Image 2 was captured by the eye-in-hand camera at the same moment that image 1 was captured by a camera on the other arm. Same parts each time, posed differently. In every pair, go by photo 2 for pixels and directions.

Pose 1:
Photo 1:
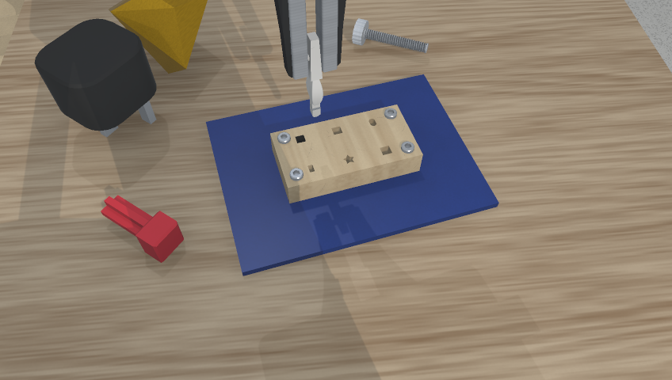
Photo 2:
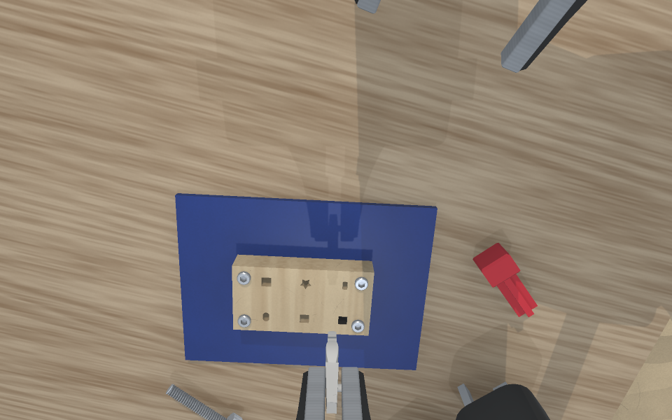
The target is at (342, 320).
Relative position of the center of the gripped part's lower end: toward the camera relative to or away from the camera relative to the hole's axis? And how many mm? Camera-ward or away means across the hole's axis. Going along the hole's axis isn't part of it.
8.8 mm toward

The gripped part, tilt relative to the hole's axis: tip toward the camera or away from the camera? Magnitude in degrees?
0 deg
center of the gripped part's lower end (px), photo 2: (332, 332)

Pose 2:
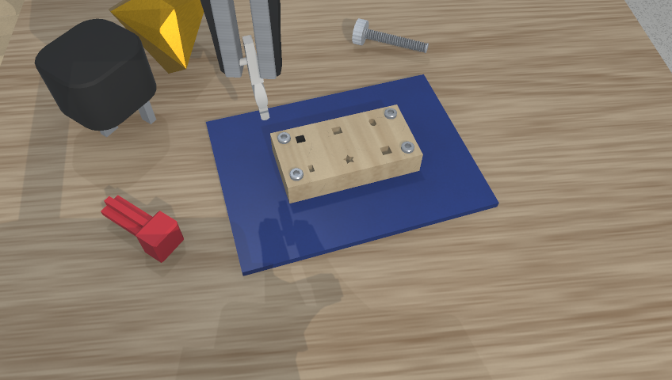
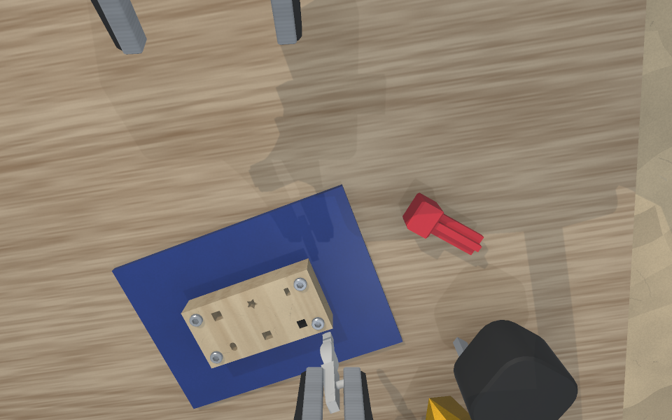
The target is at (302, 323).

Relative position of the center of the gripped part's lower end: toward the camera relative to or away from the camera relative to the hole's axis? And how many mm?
12.3 mm toward

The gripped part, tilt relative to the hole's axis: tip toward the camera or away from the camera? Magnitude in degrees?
1 deg away
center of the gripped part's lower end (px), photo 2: (327, 334)

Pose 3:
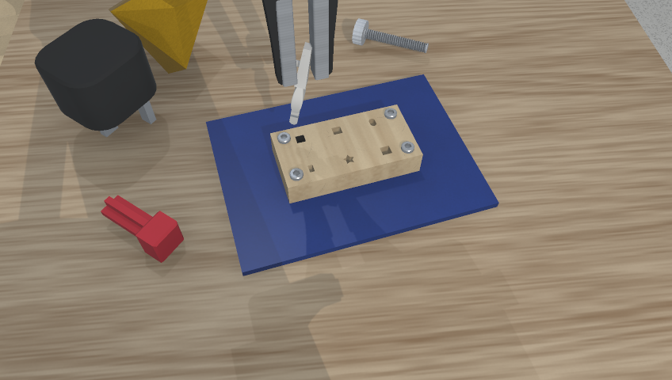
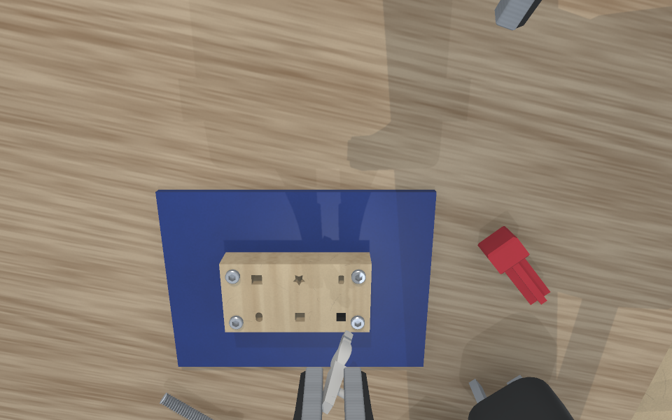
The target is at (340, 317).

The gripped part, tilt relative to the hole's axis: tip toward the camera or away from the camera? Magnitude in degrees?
0 deg
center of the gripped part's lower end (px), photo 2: (348, 332)

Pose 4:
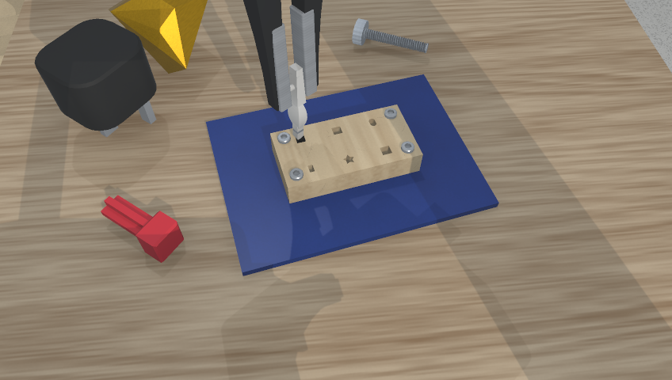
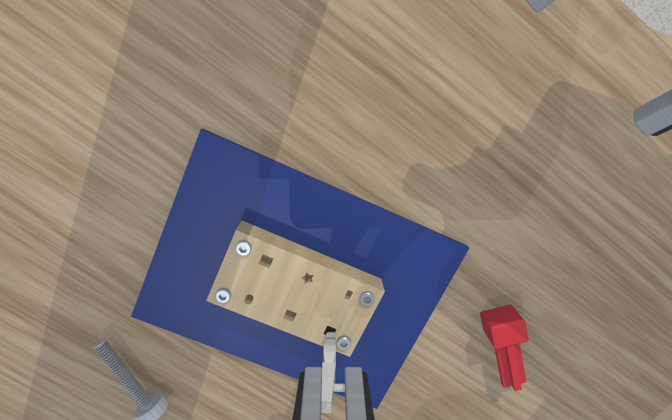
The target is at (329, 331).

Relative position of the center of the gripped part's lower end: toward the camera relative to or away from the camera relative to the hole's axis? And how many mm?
0.9 mm away

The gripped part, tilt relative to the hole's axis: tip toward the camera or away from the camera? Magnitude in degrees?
1 deg toward
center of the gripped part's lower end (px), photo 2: (331, 333)

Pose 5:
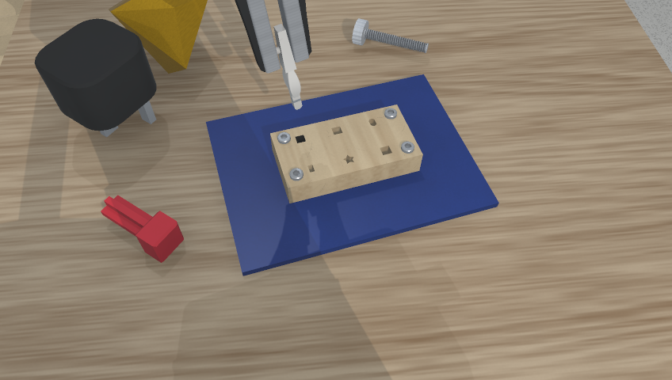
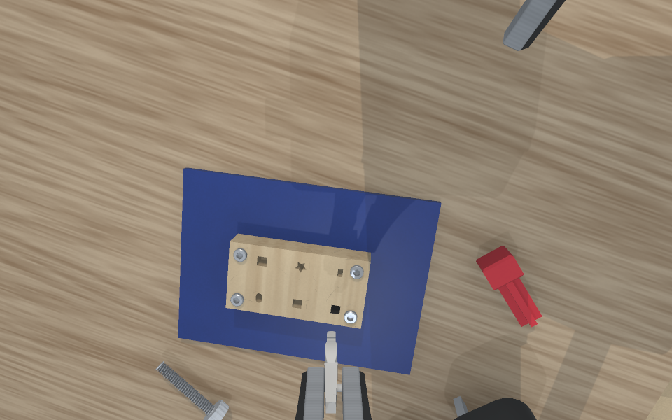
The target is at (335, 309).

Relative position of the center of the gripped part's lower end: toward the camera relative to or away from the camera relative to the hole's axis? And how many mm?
0.0 mm

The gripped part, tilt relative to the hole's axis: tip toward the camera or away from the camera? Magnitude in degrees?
3 deg toward
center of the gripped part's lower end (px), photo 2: (331, 332)
